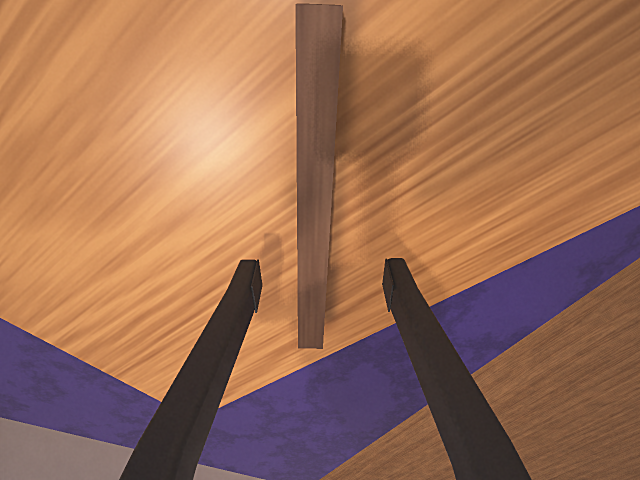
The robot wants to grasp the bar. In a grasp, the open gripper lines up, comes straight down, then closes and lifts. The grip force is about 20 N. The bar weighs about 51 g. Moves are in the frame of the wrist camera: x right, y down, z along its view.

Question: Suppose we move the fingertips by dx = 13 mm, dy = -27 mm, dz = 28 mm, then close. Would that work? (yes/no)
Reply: yes

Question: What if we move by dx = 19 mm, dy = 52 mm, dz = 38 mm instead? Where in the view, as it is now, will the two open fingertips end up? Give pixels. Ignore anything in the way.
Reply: (302, 353) and (403, 352)

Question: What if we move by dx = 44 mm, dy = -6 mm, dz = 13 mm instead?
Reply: (348, 259) and (463, 258)
